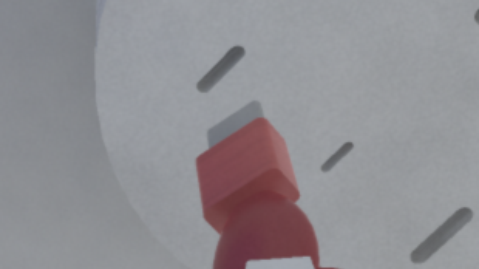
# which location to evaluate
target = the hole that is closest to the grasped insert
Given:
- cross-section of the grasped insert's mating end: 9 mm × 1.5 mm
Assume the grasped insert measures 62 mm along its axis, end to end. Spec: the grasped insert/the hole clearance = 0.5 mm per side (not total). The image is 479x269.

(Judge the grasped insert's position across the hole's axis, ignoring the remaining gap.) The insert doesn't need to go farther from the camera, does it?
Yes, it does.
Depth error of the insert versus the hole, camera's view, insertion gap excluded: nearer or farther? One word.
nearer
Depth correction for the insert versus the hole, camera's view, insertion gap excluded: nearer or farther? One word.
farther
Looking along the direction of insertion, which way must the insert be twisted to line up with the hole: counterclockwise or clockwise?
counterclockwise
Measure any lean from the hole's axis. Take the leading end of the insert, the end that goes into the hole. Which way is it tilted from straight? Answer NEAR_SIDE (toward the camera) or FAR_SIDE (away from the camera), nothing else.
NEAR_SIDE
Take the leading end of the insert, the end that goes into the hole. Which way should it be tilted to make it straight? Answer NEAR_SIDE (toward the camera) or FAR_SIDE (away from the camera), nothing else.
FAR_SIDE
